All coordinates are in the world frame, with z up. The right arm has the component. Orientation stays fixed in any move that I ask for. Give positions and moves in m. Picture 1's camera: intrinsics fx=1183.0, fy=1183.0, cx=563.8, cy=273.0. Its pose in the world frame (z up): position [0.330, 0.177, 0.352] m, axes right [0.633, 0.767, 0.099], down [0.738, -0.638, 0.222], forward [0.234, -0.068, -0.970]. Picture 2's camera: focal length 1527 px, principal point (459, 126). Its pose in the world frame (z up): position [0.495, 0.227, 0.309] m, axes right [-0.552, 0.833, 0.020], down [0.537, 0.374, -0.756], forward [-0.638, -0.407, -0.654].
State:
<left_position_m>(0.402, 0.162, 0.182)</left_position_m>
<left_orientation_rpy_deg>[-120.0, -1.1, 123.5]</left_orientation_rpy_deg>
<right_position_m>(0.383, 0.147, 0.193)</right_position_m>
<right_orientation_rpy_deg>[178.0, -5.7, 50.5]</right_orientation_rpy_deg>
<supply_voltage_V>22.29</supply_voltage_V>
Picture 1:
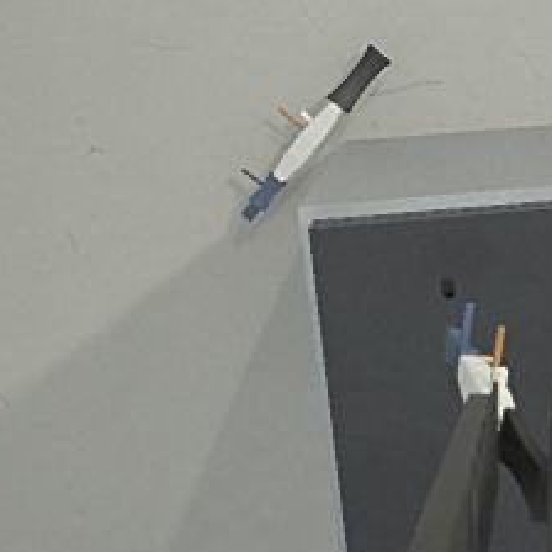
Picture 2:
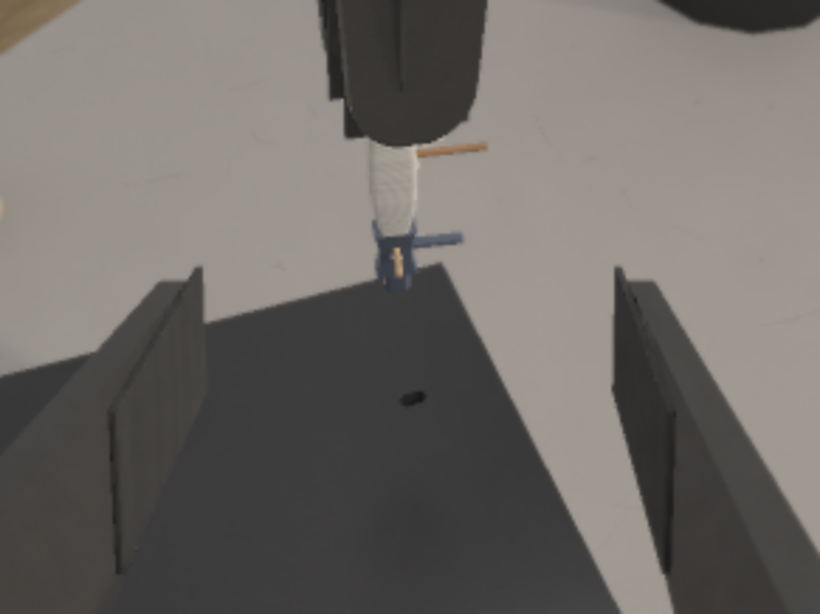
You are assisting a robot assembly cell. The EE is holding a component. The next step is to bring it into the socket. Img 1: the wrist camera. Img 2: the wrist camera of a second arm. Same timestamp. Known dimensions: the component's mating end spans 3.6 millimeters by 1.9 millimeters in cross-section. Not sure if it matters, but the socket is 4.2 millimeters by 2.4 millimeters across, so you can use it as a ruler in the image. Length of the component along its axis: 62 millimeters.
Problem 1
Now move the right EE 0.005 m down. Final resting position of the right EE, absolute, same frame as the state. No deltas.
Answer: (0.383, 0.147, 0.188)
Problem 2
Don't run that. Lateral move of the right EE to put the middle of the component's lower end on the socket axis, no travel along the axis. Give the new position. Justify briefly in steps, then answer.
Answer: Now at (0.383, 0.147, 0.193)
Move by (-0.002, 0.001, 0.000)
x: 0.383 - 0.002 = 0.381
y: 0.147 + 0.001 = 0.148
z: 0.193 + 0.000 = 0.193
Answer: (0.381, 0.148, 0.193)
